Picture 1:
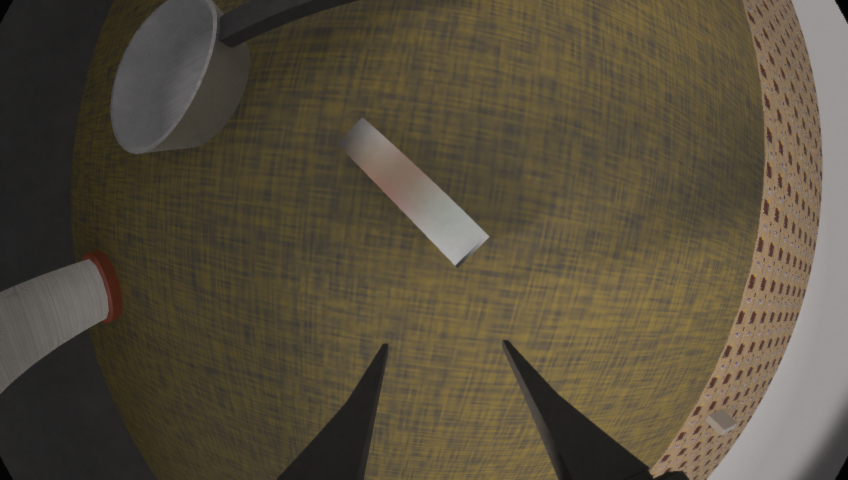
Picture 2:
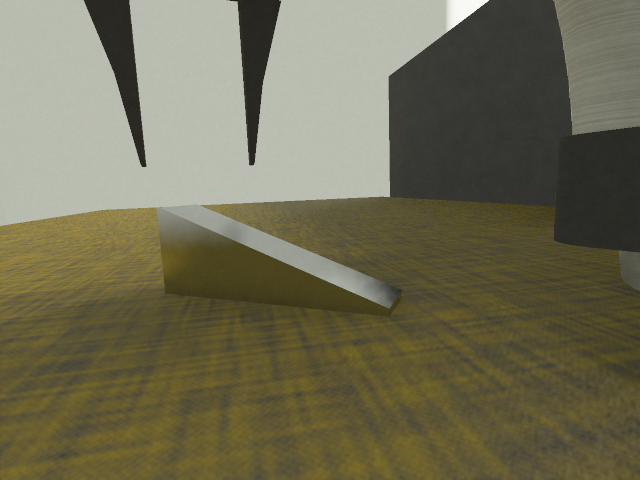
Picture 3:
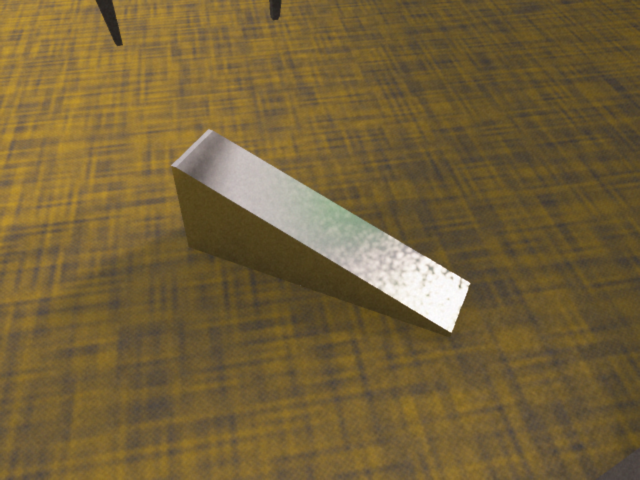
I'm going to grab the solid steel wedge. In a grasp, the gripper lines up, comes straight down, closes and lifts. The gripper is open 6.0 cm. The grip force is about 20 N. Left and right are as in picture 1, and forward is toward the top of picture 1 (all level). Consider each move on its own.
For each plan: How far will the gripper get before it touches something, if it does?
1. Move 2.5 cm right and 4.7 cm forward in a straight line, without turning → All the way
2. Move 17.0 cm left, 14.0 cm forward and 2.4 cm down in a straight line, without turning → About 19.0 cm
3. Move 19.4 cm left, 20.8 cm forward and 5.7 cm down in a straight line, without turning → About 18.4 cm
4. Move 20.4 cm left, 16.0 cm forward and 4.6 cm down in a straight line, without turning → About 19.3 cm
